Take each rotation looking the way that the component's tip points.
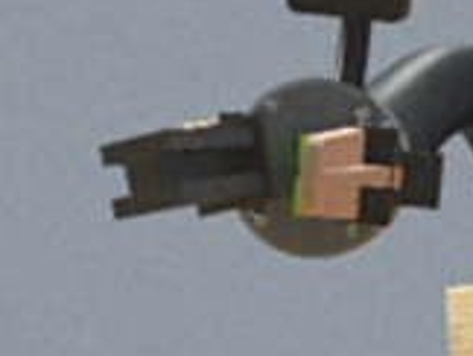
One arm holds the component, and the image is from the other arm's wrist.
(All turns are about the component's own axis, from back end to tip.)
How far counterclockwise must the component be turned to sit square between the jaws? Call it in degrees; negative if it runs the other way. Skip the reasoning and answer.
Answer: 19
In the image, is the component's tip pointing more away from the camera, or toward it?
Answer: toward
